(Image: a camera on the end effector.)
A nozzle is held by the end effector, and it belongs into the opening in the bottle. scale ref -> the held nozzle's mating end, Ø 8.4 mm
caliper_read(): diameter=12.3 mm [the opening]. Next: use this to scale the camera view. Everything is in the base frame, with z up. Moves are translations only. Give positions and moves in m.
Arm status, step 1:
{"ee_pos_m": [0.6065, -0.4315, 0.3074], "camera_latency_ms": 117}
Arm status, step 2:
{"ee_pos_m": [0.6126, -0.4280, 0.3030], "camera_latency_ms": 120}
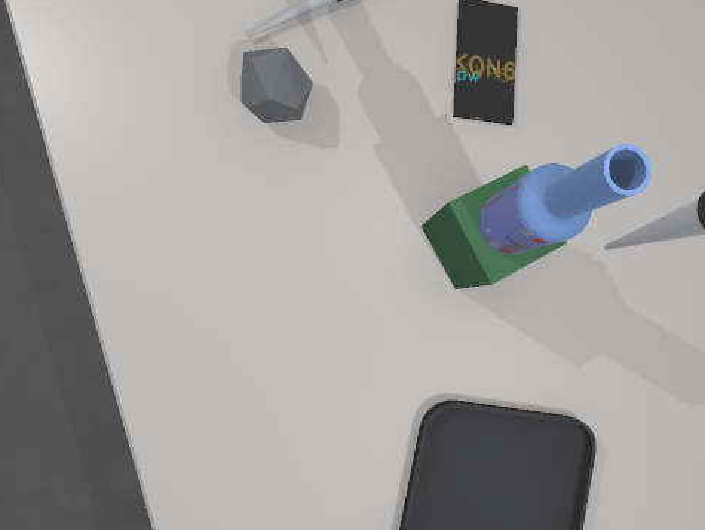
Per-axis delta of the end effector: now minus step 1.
[0.0061, 0.0035, -0.0044]
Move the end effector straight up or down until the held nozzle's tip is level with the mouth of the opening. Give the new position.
[0.6126, -0.4280, 0.3017]
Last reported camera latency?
120 ms
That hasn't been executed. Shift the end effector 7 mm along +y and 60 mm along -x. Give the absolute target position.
[0.5526, -0.4210, 0.3030]
